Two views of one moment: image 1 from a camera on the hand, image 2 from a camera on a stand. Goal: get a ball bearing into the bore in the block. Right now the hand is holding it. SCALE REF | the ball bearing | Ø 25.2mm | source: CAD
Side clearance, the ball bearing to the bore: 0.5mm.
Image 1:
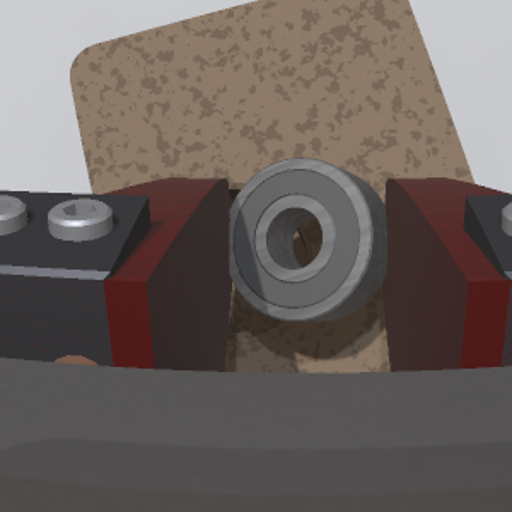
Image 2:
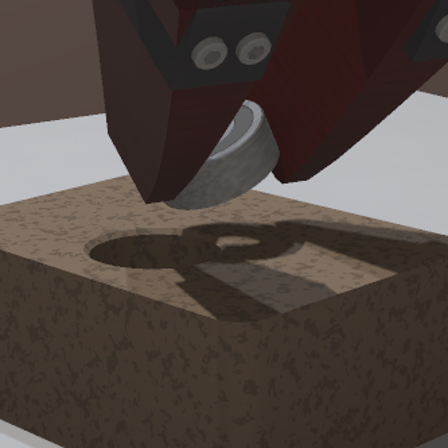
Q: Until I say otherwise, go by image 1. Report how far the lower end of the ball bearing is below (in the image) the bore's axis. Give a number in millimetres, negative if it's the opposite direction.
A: -1.1

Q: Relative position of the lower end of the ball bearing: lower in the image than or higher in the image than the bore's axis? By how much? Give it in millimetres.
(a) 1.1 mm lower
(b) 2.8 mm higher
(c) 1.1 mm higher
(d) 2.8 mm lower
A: c

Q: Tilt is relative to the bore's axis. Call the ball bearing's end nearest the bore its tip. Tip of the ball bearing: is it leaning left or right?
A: Right.

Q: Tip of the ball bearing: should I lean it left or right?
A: Left.

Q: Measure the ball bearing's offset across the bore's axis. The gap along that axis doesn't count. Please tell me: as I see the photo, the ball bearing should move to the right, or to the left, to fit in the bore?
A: To the left

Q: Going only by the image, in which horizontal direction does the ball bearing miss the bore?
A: Rightward

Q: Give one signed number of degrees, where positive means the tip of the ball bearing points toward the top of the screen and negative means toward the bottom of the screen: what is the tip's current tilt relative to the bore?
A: 2

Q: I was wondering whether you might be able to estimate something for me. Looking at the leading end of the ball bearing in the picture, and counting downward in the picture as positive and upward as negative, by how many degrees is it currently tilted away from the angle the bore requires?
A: -2°
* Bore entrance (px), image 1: (233, 259)
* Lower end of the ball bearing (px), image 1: (319, 243)
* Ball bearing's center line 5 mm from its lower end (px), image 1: (306, 240)
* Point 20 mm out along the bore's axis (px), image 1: (221, 243)
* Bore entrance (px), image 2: (155, 247)
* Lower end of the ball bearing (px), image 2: (219, 172)
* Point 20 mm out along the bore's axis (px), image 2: (153, 148)
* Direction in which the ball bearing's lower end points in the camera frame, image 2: [0.39, 0.79, 0.46]
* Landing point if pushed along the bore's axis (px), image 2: (219, 235)
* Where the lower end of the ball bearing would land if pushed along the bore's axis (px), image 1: (318, 254)

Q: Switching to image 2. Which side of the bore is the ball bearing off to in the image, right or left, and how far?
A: Right, 12.7 mm

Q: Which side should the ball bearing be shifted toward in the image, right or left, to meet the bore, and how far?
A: Left, 12.7 mm
